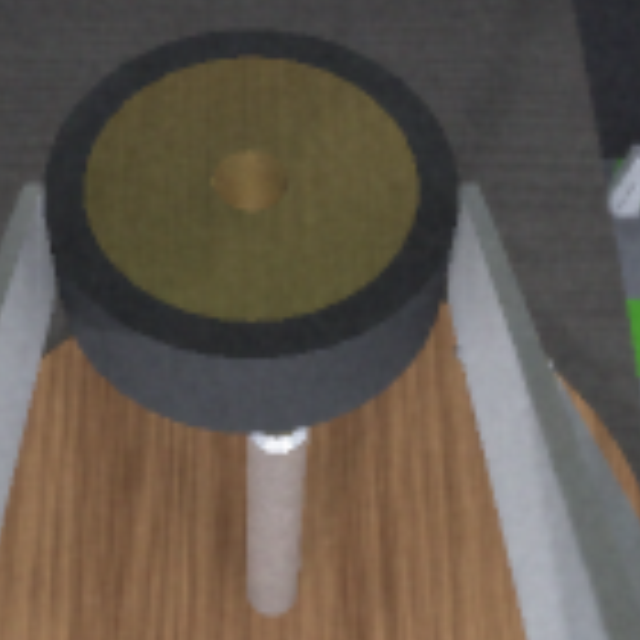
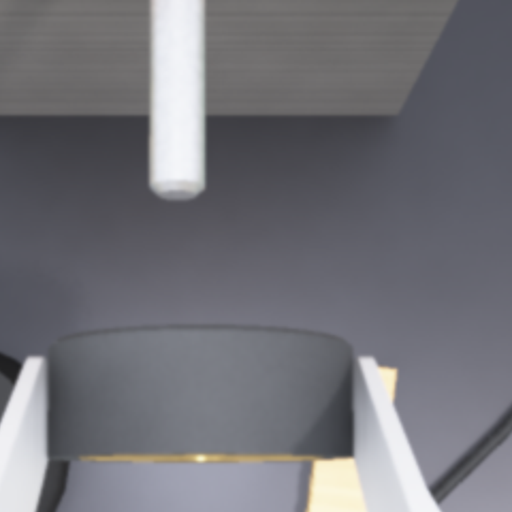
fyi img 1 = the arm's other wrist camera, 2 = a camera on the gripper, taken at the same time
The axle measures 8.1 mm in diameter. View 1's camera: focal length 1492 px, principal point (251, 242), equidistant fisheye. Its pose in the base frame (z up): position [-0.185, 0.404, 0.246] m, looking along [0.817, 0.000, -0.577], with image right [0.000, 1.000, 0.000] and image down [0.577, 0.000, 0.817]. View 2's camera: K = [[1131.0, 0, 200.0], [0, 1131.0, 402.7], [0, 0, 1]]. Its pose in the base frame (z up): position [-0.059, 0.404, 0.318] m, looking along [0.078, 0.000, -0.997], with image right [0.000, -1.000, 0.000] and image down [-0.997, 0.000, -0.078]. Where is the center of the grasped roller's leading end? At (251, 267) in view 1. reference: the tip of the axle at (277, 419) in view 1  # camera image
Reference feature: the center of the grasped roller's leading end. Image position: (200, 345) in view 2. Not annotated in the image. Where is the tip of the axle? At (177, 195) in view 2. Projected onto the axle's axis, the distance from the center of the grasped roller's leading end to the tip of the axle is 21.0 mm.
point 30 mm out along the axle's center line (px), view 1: (281, 292)
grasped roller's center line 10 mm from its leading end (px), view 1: (251, 219)
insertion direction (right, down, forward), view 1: [0.00, 0.58, 0.82]
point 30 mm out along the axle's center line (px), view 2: (177, 399)
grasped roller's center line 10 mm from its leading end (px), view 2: (200, 410)
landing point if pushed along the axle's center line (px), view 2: (200, 211)
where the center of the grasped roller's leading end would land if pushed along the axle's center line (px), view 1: (251, 356)
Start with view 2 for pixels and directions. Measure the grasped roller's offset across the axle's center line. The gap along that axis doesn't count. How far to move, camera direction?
9.5 mm toward the camera.
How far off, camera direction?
9.5 mm too far from the camera.
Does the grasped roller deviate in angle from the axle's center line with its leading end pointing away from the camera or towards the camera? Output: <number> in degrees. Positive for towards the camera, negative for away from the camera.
0
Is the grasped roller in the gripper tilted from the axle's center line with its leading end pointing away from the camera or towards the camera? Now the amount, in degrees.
0°
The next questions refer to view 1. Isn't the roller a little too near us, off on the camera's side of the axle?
No
